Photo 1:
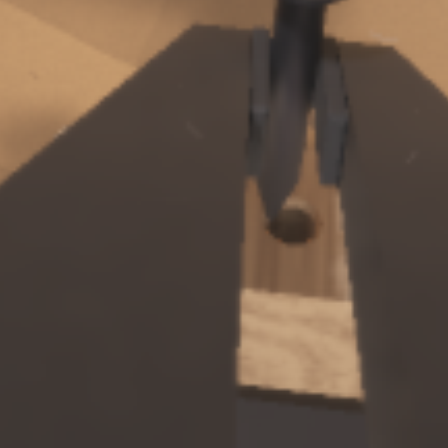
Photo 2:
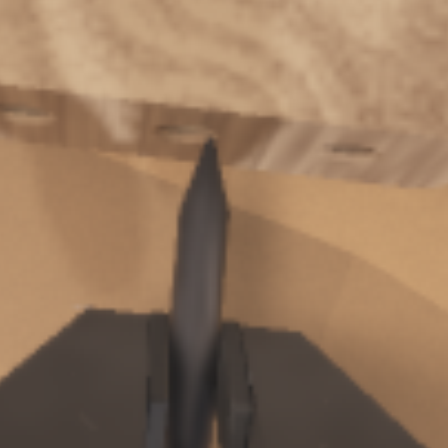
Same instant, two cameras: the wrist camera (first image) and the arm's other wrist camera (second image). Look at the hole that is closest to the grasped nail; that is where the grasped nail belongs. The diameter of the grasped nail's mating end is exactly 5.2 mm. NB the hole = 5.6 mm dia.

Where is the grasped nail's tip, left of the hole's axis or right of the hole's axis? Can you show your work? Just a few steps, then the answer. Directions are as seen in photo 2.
Tip at [210, 138], hole at [186, 134]
Gap along the axis ≈ 0.2 mm
Pushed straight in, it lands at [210, 136]
Its miss has a component of 25.0 px right
Scale that way ≈ 9.71 px/mm
Offset = 25.0 / 9.71 = 2.6 mm
Answer: Right
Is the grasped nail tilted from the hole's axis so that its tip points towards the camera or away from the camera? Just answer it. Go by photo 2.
Away
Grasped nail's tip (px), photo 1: [270, 218]
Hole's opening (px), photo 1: [292, 221]
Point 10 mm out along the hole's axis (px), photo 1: [302, 157]
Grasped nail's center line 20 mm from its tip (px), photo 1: [287, 98]
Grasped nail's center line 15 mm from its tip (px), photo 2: [198, 282]
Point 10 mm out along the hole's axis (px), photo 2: [176, 230]
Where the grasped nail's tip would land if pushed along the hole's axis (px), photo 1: [270, 219]
